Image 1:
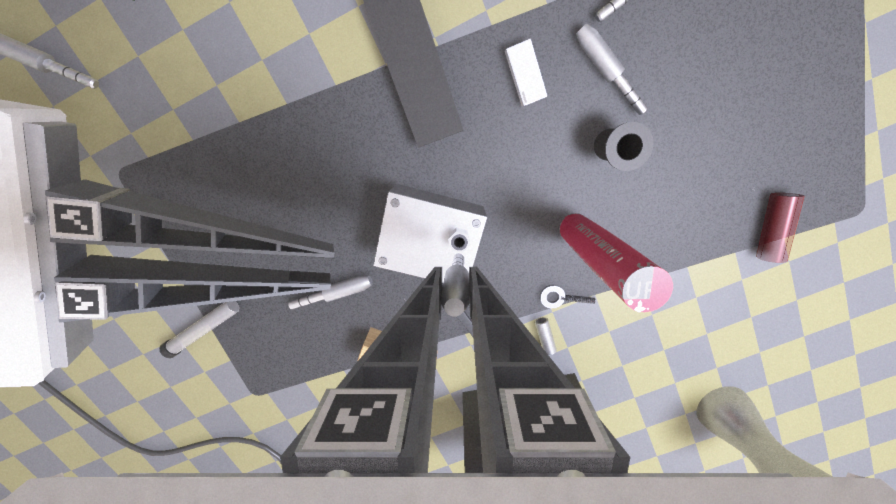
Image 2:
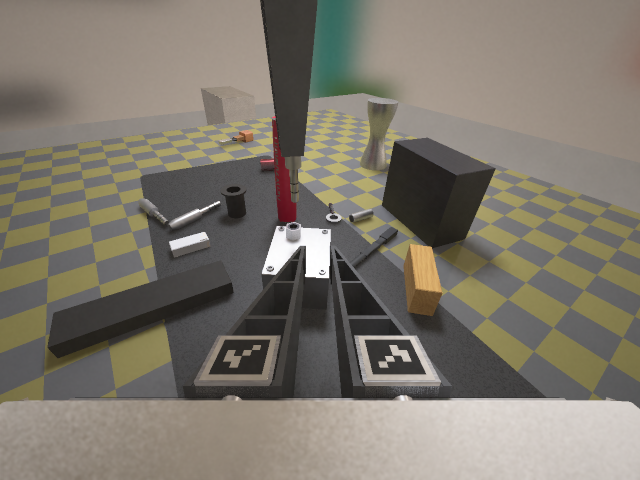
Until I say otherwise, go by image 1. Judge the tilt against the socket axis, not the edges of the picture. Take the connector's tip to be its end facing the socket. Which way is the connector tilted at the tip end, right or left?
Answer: Right
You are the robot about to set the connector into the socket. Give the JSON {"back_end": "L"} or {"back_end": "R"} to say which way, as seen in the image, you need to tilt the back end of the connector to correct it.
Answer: {"back_end": "R"}
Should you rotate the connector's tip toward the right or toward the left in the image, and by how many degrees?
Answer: Toward the left, 2°
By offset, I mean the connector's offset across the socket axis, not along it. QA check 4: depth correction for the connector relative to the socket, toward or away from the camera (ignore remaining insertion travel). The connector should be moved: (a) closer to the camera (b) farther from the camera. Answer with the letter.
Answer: a
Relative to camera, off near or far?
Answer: Far
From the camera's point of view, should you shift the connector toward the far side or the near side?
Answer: The near side
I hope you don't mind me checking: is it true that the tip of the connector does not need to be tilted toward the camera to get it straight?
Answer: No
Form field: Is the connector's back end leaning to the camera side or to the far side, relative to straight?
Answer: The back end leans 2° to the camera side.
